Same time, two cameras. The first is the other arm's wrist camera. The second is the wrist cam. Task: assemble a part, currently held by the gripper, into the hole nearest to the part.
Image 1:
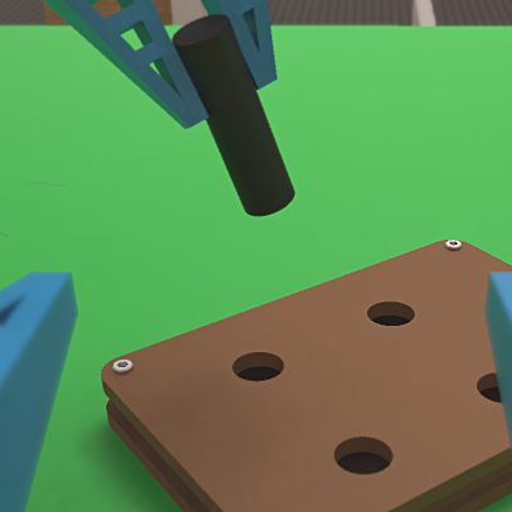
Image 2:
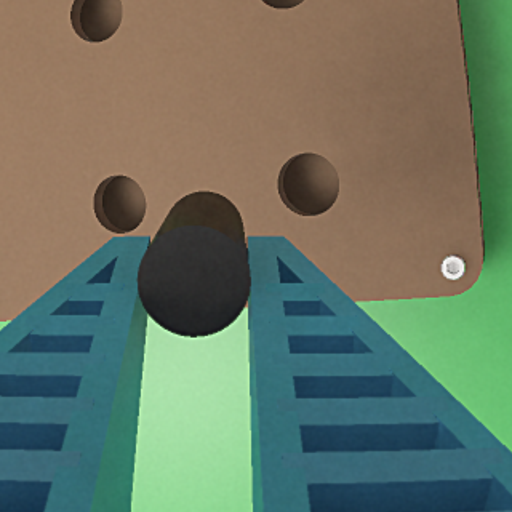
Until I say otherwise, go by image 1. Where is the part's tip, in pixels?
(269,199)
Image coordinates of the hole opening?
(258,366)
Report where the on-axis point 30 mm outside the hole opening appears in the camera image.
(252,249)
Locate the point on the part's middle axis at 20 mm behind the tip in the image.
(236,119)
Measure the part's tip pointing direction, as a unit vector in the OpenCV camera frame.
[0.30, 0.72, 0.63]
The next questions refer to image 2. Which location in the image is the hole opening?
(308,184)
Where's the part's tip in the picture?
(204,230)
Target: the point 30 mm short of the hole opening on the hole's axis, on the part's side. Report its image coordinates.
(263,198)
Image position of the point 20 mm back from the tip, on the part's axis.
(199,251)
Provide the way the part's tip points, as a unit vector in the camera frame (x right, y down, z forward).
[0.00, -0.21, 0.98]
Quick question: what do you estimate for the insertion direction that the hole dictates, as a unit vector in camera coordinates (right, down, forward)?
[0.32, -0.19, 0.93]
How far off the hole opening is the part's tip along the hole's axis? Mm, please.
38.4 mm
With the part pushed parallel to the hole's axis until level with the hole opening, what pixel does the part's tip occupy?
(274,205)
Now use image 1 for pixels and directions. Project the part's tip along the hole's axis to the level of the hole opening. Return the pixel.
(275,349)
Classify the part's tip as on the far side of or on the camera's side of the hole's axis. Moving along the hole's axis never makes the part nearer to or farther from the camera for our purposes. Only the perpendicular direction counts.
far side
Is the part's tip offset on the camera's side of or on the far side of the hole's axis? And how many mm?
6.5 mm to the far side
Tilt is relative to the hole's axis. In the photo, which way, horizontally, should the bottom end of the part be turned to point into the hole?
Left
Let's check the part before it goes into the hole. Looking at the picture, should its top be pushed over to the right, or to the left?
Right
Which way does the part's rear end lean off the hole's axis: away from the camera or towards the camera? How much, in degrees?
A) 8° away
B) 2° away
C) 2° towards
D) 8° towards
D
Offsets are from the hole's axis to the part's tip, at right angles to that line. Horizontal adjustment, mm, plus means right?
-4.2 mm
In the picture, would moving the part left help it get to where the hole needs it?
Yes
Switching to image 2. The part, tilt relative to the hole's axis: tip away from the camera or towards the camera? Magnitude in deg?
18° away
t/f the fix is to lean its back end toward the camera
false
